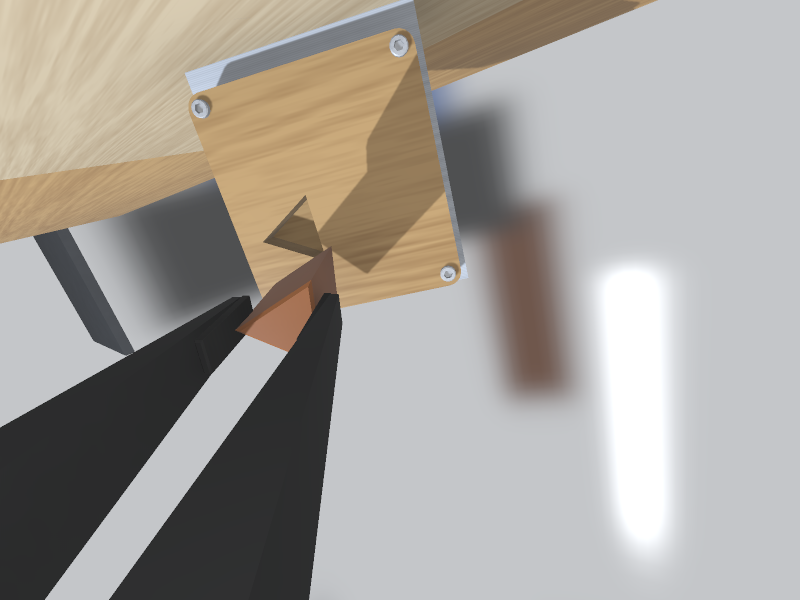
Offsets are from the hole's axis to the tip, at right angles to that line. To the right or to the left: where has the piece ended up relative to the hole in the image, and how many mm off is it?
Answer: To the right, 10 mm
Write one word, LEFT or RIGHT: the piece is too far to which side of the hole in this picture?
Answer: RIGHT
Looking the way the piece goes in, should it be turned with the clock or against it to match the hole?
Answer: Against it
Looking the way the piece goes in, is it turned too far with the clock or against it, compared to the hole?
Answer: With it
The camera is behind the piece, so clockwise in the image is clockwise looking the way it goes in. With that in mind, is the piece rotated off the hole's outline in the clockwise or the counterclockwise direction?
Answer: It's rotated off in the clockwise direction.
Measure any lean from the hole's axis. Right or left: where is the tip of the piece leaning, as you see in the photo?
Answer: left
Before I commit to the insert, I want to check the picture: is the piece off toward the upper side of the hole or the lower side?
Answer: It's off toward the lower side in the picture.
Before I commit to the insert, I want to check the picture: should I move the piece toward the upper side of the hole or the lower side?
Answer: Move it toward the upper side in the picture.
